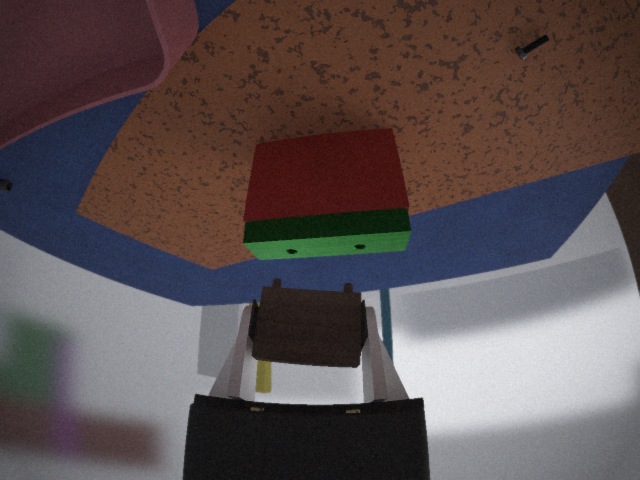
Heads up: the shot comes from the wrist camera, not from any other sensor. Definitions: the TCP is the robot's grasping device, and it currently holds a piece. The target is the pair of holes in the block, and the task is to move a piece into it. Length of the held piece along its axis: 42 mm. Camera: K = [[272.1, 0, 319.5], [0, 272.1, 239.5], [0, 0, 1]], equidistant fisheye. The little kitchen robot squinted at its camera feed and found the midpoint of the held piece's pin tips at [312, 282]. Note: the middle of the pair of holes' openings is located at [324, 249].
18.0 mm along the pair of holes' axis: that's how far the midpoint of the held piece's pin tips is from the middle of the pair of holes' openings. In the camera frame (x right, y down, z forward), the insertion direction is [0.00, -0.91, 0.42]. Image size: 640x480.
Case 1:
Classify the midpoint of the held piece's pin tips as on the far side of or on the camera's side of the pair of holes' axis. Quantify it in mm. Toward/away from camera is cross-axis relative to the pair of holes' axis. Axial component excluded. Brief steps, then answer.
Leading end at [312, 282], pair of holes at [324, 249]
Gap along the axis ≈ 18.0 mm
Pushed straight in, it lands at [312, 250]
Its miss has a component of 1.2 px away from the camera
Scale that way ≈ 0.71 px/mm
Offset = 1.2 / 0.71 = 1.7 mm
=> 1.7 mm to the far side
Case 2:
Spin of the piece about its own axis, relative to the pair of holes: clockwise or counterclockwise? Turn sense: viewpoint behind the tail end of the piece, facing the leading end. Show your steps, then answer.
Across its leading end, its midline runs from [273, 279] to [352, 284]
Matched to the pair of holes, that would run from [274, 282] to [353, 281]
So it's rolled about 9° clockwise
=> clockwise
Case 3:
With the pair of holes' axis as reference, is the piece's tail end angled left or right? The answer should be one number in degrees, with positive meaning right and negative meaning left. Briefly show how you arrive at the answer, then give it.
Leading end at [312, 282]
30 mm back along its center line: [307, 338]
If it were straight, that would be at [312, 340]
The difference has a component of 4.2 px left
At about 2.07 px/mm, that's 4.2 / 2.07 = 2.0 mm
Its tail end leans asin(2.0 / 30) = 4° that way, so its leading end points right
=> -4
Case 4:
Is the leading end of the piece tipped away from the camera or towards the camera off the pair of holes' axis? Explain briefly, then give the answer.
If it were straight, the piece would be seen about 74° from end-on
It's seen about 65° from end-on
Its tail end leans 74 - 65 = 9° towards the camera, so its leading end points away from the camera
=> away
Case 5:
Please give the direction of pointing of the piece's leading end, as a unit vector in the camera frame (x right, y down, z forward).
[0.07, -0.82, 0.56]
